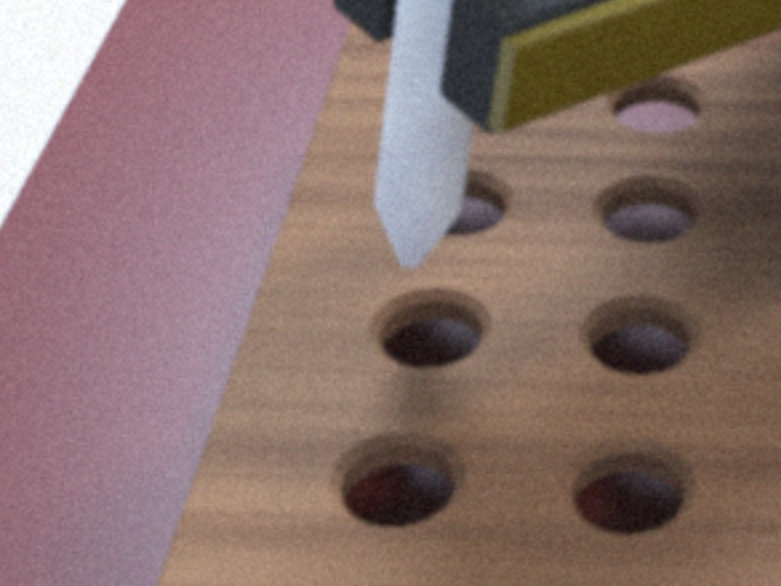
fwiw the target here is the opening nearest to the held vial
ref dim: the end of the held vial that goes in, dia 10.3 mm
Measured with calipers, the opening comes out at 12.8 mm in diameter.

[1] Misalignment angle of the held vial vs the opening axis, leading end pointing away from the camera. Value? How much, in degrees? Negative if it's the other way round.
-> 3.3
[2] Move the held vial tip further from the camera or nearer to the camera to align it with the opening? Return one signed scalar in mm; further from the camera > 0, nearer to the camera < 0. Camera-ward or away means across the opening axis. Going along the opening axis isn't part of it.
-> -2
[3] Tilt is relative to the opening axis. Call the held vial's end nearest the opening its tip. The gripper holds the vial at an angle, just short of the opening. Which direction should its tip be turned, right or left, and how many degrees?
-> Right, 8.8 degrees
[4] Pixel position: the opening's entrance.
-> [430, 327]
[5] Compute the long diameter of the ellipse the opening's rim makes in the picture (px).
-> 105
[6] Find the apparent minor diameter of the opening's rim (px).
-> 67
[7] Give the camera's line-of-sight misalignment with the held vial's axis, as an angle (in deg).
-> 48.9
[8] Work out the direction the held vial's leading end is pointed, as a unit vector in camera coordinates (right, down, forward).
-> [-0.21, 0.81, 0.55]
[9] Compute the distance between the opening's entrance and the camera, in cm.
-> 23.7 cm
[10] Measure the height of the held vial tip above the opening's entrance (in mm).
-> 9
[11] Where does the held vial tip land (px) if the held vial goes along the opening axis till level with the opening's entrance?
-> [413, 315]
